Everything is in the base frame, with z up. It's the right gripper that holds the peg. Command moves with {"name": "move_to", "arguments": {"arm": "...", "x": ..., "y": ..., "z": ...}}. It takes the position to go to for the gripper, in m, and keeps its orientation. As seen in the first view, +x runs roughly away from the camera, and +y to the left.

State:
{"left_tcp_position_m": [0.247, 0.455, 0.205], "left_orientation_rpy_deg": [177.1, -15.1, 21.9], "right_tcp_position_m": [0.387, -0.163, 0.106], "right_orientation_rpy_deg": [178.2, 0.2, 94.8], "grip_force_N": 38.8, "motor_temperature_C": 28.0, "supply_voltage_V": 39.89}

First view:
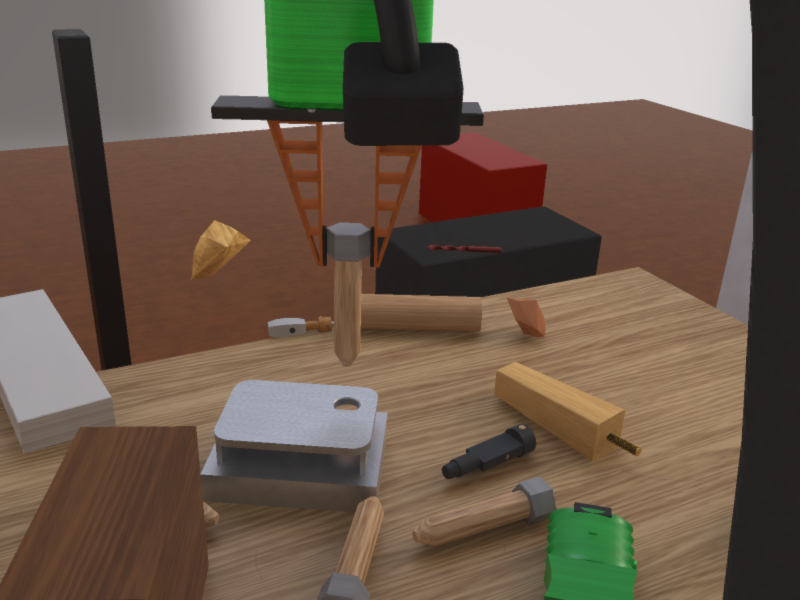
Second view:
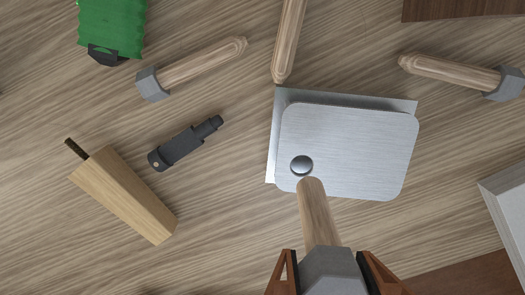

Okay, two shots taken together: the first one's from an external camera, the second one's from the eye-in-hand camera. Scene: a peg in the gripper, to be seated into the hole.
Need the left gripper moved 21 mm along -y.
{"name": "move_to", "arguments": {"arm": "left", "x": 0.247, "y": 0.434, "z": 0.205}}
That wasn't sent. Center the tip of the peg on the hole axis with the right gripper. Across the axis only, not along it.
{"name": "move_to", "arguments": {"arm": "right", "x": 0.391, "y": -0.163, "z": 0.106}}
